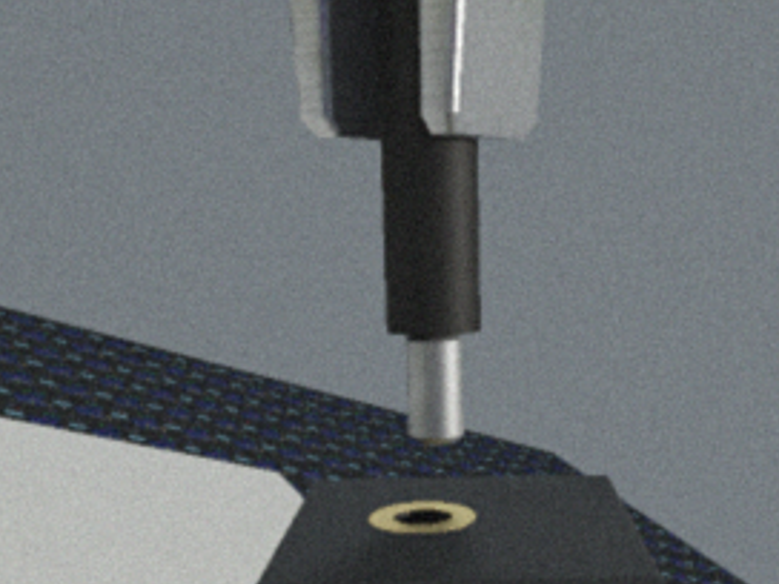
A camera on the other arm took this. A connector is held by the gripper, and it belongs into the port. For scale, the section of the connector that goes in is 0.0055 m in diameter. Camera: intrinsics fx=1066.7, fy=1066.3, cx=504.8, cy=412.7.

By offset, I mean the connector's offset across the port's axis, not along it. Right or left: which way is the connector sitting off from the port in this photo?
right

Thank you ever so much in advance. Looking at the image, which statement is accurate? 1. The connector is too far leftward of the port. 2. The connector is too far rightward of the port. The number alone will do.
2

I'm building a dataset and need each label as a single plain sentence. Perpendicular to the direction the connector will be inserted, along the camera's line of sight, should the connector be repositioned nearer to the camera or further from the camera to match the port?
It should be repositioned nearer to the camera.

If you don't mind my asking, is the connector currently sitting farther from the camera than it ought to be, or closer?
farther

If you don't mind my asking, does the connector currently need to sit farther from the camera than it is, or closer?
closer
